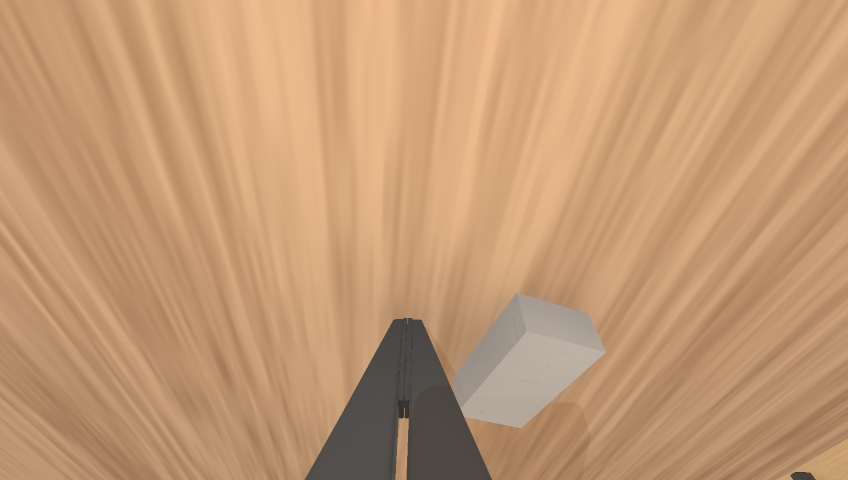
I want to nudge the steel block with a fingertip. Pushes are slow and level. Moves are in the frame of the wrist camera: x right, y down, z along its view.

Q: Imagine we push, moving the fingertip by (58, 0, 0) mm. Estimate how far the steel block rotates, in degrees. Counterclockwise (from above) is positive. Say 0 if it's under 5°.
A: -49
